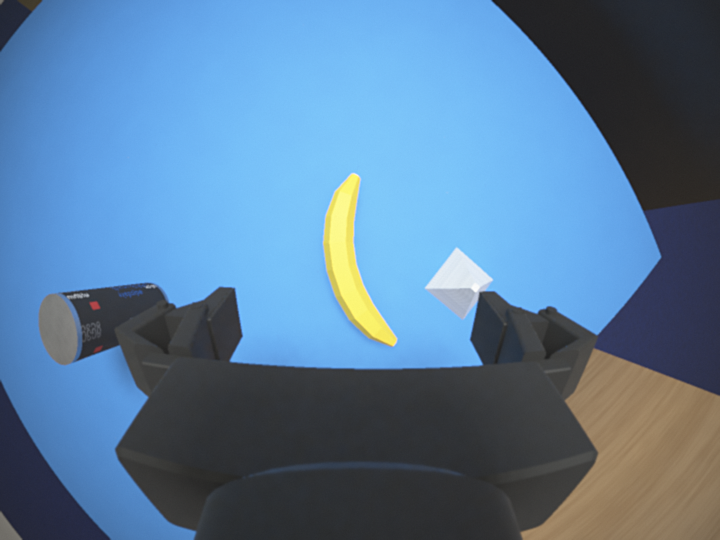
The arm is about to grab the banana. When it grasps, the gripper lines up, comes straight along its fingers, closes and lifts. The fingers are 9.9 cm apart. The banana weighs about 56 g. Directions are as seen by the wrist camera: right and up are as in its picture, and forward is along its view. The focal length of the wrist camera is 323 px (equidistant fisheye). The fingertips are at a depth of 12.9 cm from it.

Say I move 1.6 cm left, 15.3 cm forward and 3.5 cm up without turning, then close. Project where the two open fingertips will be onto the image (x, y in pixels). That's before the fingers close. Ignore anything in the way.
[284, 251] and [396, 252]

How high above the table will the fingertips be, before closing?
1.1 cm

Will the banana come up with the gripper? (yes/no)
yes

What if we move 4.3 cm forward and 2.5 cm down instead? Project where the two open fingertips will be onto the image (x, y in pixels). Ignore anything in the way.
[268, 347] and [446, 350]

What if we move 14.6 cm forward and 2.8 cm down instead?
[301, 323] and [415, 325]

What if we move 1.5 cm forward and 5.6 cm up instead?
[252, 188] and [461, 192]

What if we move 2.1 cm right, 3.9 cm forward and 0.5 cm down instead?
[303, 313] and [484, 314]

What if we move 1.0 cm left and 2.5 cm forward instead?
[237, 305] and [437, 309]

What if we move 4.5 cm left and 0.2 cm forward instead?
[155, 308] and [367, 317]

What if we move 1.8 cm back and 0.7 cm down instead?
[223, 337] and [489, 341]

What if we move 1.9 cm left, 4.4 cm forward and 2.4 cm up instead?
[236, 259] and [414, 261]
